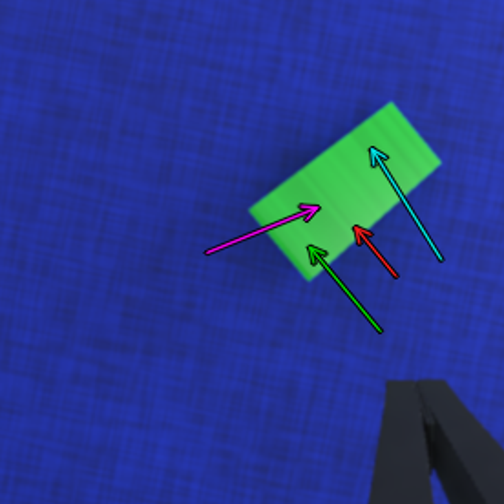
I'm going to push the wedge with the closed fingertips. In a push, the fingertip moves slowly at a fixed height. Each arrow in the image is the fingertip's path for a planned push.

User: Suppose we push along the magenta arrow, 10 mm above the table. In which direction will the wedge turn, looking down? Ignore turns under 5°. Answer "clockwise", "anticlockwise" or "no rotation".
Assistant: no rotation

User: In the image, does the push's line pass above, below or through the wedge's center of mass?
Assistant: Through it

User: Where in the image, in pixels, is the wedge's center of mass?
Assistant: [333, 201]

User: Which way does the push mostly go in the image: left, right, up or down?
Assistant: right

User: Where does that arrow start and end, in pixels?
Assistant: From [206, 252] to [317, 207]
